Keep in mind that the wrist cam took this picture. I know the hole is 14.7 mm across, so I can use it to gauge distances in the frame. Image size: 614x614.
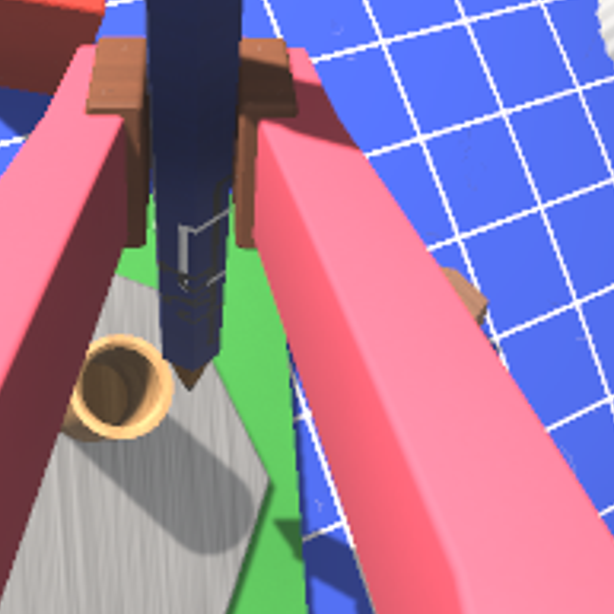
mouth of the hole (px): (121, 386)
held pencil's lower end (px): (189, 388)
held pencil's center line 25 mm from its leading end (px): (189, 332)
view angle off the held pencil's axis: 22°
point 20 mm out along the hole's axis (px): (142, 378)
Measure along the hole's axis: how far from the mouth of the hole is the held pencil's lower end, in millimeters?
Hard to tell when looking along the axis: about 0 to 15 mm. A side view would help.
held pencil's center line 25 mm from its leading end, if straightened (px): (225, 378)
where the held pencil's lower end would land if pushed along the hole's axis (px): (188, 389)
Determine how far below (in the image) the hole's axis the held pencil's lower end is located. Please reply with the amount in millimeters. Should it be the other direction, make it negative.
+0.2
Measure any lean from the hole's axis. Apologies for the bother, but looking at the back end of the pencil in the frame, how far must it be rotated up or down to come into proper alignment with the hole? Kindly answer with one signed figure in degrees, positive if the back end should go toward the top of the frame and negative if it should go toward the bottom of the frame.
-18°
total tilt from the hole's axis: 22°
